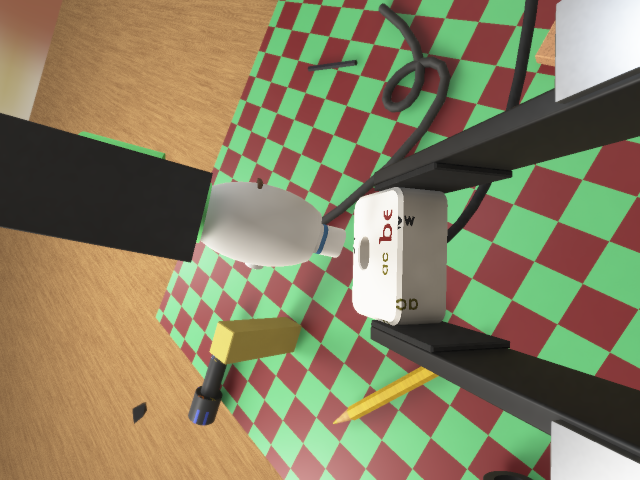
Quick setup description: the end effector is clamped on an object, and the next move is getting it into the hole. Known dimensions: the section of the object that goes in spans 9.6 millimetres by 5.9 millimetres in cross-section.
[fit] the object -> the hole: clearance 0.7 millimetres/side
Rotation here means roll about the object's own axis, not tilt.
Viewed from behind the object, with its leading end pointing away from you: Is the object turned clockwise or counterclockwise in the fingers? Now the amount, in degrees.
14 deg clockwise
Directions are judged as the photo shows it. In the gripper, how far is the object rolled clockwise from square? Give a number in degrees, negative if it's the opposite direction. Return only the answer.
14
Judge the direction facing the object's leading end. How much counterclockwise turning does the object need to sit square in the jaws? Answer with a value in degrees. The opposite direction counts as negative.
-14
